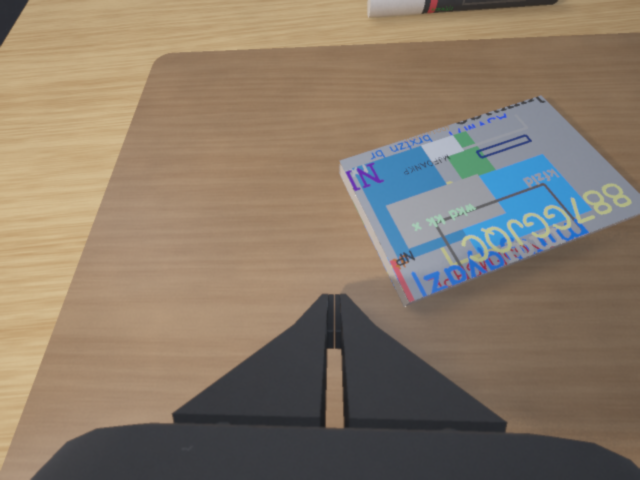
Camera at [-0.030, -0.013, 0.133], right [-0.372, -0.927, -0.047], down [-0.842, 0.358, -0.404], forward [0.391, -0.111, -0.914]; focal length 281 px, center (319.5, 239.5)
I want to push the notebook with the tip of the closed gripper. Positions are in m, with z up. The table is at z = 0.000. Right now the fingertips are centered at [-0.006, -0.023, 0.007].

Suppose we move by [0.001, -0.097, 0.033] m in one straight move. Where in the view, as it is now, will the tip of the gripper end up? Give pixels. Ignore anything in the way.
[566, 185]

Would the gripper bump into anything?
No

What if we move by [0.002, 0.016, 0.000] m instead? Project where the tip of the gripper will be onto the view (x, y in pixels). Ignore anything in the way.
[299, 311]
